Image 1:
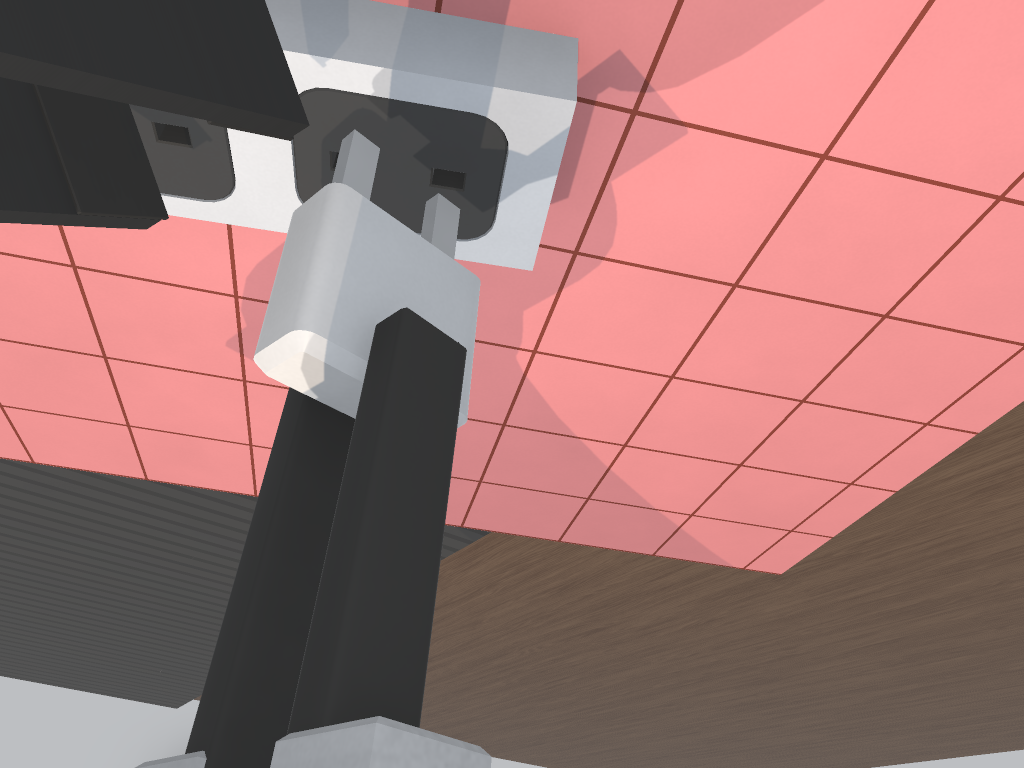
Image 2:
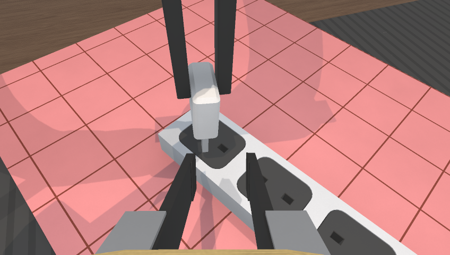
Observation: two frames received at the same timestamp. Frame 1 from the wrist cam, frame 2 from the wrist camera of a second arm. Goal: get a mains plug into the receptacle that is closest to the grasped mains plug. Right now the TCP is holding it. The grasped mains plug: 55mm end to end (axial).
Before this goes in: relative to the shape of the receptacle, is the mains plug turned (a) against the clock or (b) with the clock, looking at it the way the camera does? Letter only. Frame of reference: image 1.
b

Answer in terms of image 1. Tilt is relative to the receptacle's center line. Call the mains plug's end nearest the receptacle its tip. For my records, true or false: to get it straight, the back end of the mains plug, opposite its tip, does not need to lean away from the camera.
True

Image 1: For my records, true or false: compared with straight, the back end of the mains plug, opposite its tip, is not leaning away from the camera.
False

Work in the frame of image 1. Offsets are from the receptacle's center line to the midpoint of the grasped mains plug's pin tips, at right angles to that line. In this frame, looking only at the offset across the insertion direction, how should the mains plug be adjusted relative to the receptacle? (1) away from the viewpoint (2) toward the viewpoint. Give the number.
1

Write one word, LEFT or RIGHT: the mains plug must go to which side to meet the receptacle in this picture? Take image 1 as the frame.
LEFT

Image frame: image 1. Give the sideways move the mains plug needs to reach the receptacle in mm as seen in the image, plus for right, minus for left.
-1.3 mm

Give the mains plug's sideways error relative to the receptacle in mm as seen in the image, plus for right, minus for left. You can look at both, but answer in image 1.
+1.3 mm
